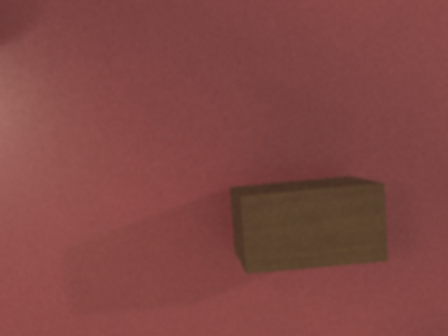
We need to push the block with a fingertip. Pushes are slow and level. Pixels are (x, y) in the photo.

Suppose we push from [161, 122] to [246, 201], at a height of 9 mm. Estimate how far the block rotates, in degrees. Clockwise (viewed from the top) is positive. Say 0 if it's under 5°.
-24
